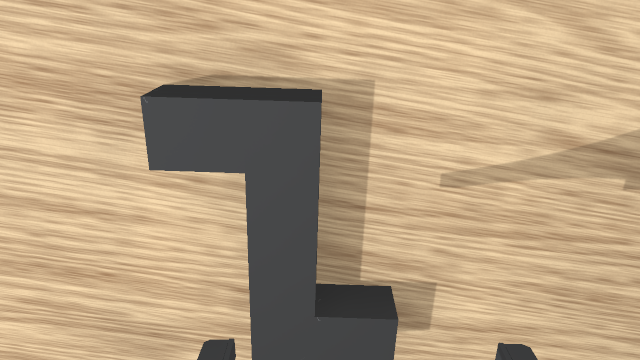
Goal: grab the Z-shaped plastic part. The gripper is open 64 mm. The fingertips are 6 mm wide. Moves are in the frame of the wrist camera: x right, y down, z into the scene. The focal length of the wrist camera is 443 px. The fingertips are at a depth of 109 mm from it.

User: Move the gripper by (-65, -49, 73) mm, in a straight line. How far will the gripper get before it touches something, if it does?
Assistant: About 78 mm

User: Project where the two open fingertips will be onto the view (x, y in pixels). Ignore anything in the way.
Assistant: (112, 160) and (266, 162)
